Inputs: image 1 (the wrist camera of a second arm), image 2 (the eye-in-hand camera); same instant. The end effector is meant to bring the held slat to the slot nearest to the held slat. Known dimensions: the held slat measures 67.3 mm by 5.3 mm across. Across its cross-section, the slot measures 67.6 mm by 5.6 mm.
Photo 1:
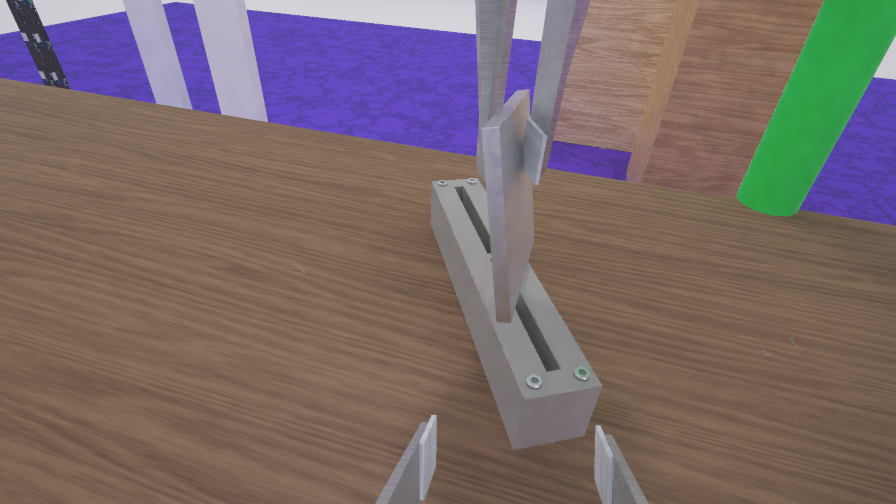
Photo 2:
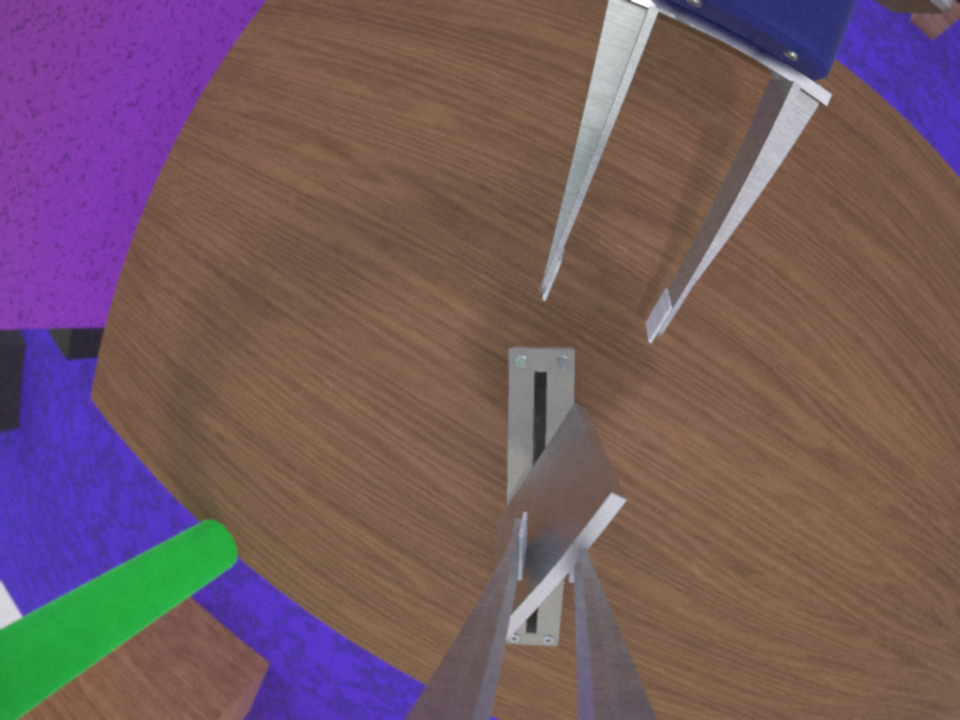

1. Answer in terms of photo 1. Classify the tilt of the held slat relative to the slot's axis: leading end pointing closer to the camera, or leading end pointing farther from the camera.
Closer
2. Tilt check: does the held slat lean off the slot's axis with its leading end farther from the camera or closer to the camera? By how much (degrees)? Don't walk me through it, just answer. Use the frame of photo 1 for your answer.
7.5 degrees closer
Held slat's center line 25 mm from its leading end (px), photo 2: (542, 501)
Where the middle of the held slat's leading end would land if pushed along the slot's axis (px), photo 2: (539, 462)
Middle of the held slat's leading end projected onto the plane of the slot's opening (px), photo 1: (514, 294)
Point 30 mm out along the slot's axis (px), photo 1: (531, 248)
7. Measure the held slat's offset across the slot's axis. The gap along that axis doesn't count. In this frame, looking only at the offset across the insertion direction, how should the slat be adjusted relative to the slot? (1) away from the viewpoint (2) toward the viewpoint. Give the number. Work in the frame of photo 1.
2
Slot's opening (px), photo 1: (521, 306)
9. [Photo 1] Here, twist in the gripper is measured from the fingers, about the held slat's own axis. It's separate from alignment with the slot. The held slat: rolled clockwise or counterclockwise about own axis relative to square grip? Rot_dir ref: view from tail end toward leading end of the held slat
Clockwise
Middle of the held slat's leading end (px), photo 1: (517, 275)
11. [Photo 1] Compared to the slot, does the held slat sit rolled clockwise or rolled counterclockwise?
Clockwise
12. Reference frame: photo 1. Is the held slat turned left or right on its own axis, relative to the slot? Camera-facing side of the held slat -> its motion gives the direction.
Left
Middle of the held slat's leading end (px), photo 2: (538, 469)
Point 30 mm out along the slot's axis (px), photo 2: (536, 466)
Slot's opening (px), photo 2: (539, 446)
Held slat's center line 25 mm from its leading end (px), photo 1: (515, 220)
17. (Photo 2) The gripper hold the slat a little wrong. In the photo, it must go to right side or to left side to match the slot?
Left side
